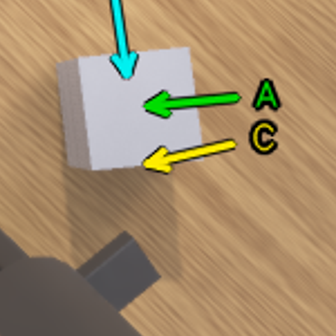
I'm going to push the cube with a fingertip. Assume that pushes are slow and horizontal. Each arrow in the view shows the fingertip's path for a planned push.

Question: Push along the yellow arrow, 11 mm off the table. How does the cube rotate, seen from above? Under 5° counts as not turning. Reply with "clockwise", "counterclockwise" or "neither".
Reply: clockwise
